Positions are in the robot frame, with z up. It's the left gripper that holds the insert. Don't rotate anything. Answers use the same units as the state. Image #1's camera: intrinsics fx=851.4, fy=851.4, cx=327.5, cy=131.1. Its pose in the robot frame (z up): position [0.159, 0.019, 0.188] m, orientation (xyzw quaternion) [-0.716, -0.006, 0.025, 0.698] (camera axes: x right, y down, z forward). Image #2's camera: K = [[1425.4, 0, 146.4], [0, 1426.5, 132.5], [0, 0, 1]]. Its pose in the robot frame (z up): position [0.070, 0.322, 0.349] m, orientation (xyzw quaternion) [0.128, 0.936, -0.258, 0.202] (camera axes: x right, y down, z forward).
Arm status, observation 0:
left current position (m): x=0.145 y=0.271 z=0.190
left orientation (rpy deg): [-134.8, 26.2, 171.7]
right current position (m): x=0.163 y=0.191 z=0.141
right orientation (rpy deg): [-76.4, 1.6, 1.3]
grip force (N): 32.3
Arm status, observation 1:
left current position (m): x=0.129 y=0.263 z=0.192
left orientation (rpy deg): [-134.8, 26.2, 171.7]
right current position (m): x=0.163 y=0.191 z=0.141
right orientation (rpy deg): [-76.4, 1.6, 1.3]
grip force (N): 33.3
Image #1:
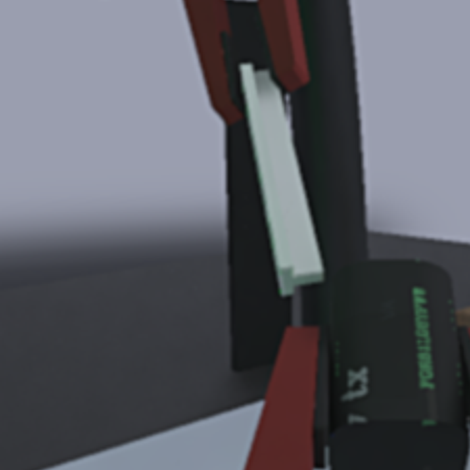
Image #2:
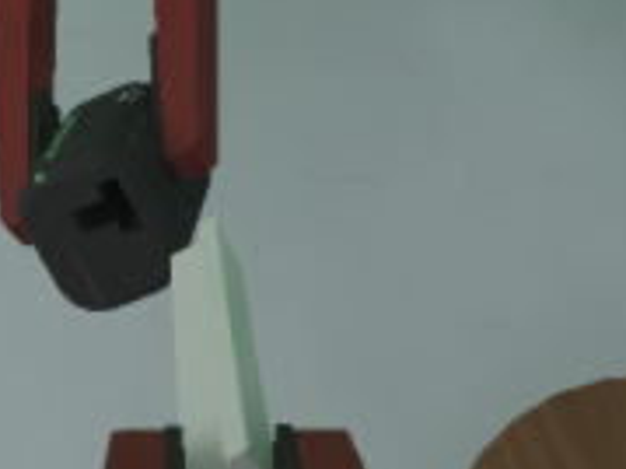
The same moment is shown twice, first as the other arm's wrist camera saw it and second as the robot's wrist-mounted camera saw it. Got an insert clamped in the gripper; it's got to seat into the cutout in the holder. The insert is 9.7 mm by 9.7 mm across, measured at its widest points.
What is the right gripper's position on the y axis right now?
0.191
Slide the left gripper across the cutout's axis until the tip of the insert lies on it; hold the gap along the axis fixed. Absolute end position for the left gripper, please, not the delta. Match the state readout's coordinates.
x=0.145 y=0.257 z=0.199
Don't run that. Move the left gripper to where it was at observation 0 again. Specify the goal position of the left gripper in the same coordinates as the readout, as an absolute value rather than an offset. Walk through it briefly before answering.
Now at x=0.129 y=0.263 z=0.192
Move by x=0.016 y=0.008 z=-0.002
x: 0.129 + 0.016 = 0.145
y: 0.263 + 0.008 = 0.271
z: 0.192 - 0.002 = 0.190
Answer: x=0.145 y=0.271 z=0.190
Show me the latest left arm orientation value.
[-134.8, 26.2, 171.7]
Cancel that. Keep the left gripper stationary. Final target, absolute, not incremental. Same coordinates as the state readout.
x=0.129 y=0.263 z=0.192
